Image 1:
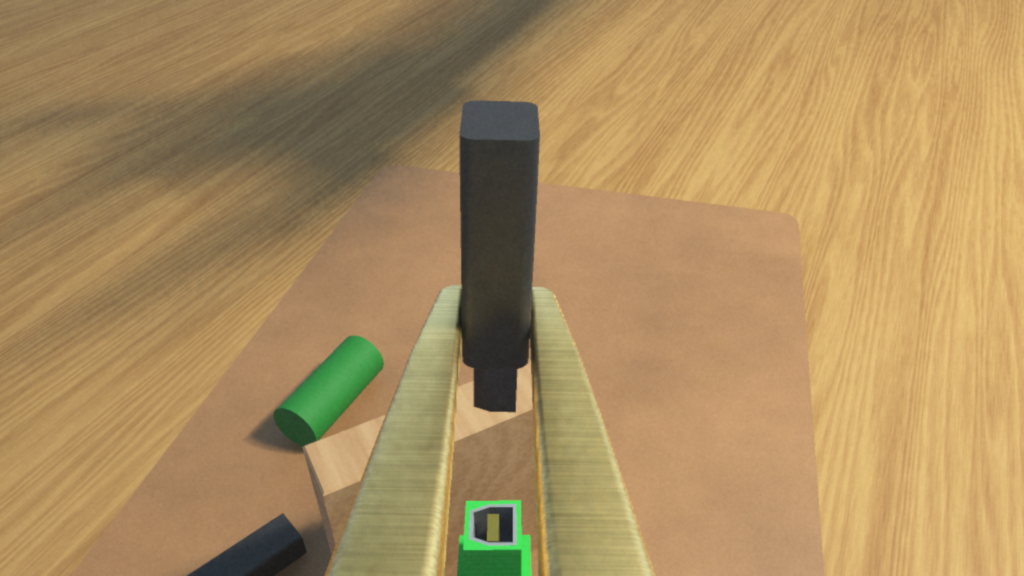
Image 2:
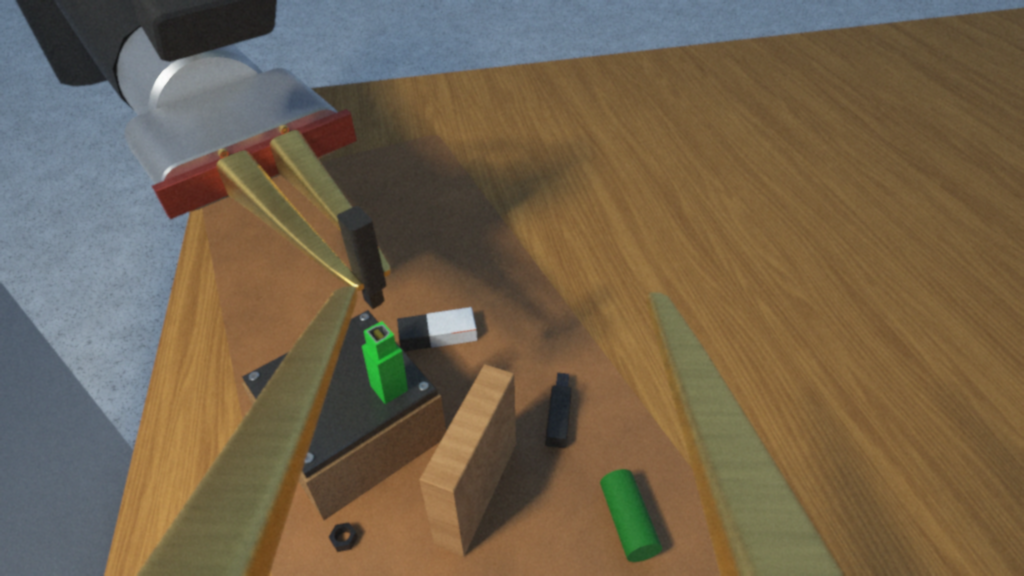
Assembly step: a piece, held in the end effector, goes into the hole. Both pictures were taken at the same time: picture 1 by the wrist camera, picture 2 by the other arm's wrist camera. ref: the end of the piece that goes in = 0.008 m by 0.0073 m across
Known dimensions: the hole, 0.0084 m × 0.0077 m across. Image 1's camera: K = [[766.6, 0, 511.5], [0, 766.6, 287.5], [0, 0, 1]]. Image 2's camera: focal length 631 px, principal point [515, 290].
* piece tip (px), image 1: [494, 396]
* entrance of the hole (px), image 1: [492, 524]
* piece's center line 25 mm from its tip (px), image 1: [497, 279]
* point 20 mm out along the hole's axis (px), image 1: [490, 450]
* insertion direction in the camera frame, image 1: [0.01, 0.83, 0.56]
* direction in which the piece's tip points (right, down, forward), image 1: [-0.03, 0.81, 0.58]
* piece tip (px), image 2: [375, 301]
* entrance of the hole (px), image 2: [378, 332]
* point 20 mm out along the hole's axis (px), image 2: [374, 307]
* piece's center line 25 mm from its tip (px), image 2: [365, 263]
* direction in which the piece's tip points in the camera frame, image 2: [0.00, 0.67, 0.74]
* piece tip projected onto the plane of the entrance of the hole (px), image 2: [382, 338]
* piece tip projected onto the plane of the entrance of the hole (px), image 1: [497, 506]
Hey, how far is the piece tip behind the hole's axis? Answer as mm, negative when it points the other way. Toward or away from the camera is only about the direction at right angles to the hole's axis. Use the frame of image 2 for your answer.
-4
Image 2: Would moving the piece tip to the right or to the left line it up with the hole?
left
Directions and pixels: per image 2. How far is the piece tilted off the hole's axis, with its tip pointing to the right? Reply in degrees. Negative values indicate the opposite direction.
+2
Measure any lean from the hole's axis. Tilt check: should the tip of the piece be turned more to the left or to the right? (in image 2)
left
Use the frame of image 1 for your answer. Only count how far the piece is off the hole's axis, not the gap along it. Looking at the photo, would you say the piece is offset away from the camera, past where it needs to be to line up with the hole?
Yes
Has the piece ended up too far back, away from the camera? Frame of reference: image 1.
Yes
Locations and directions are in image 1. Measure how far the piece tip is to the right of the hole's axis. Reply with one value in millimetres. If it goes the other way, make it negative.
+1
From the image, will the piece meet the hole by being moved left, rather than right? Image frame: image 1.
Yes
